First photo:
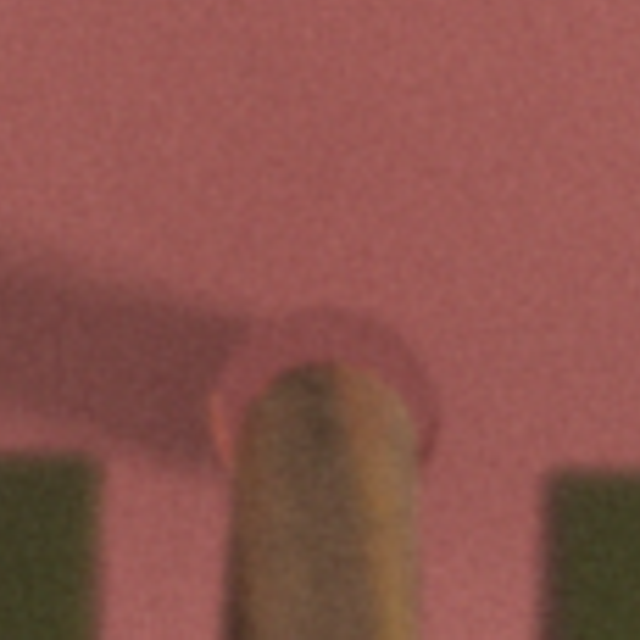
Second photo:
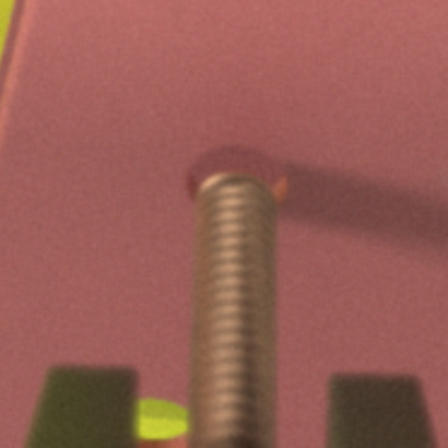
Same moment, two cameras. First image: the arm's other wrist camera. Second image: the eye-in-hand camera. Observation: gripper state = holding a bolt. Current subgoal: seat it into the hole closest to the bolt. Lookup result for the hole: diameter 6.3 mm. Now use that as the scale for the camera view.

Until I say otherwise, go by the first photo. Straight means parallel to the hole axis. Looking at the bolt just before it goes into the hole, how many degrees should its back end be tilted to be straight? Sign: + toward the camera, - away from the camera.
-2.5°

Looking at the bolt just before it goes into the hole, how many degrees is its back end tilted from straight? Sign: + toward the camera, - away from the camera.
+2.5°
